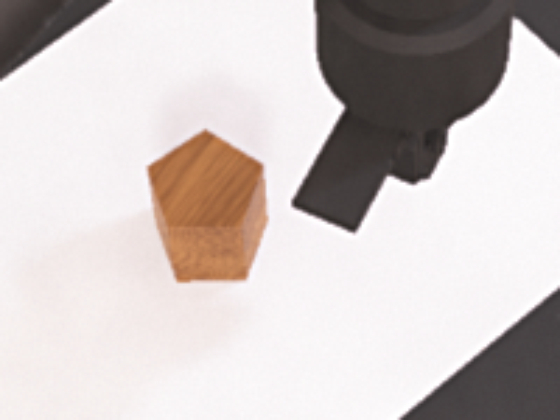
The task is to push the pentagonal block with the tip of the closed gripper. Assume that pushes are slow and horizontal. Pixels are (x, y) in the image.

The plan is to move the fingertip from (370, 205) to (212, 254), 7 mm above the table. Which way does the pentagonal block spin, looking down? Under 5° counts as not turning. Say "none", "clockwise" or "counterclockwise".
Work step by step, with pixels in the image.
In the image, it goes mostly left.
The center of mass is at (208, 211). Projected to the push's height, it's at (210, 230).
The push's line passes below the center of mass.
Pushing left, below the center of mass, turns it clockwise.
Answer: clockwise
